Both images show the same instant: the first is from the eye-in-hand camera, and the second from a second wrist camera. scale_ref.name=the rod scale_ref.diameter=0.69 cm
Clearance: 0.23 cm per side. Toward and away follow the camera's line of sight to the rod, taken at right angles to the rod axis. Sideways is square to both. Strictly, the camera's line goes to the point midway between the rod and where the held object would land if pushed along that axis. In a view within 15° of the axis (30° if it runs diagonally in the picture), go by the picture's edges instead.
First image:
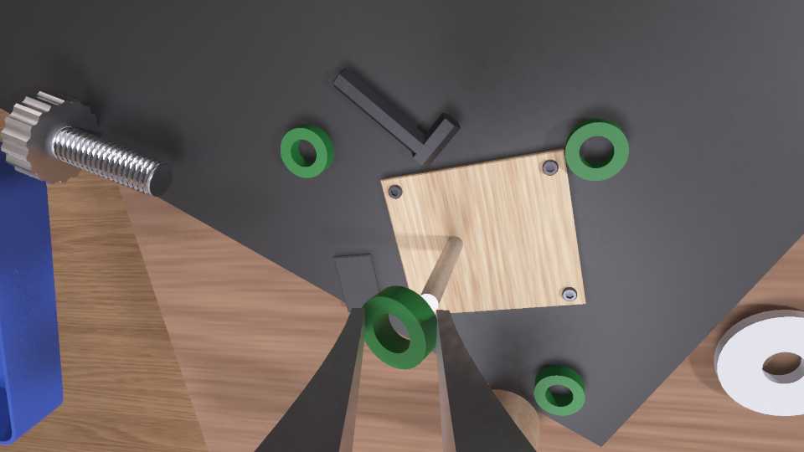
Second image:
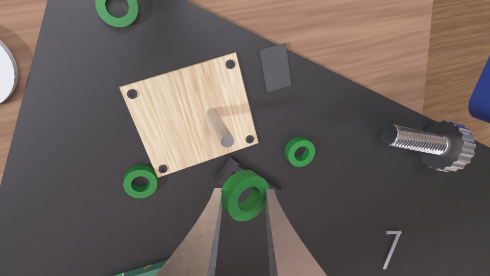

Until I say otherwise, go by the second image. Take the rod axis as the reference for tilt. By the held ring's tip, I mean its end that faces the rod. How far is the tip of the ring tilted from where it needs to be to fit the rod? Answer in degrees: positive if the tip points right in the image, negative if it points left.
-16°
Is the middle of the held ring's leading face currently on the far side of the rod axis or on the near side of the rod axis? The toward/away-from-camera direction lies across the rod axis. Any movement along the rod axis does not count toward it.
Far side
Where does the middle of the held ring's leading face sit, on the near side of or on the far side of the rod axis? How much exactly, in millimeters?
Far side, 10.6 mm
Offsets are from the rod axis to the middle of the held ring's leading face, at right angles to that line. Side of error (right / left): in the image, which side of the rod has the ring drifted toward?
Left
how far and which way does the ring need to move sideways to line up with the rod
5.3 mm right
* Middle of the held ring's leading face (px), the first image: (406, 320)
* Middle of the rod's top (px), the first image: (428, 303)
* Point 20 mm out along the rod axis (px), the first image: (412, 337)
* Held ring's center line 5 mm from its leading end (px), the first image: (395, 329)
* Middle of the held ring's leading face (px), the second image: (240, 191)
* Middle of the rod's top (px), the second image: (227, 141)
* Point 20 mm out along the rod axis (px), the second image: (236, 157)
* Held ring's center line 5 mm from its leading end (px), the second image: (246, 196)
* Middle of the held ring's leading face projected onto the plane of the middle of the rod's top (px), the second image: (226, 162)
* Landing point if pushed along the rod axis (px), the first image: (430, 271)
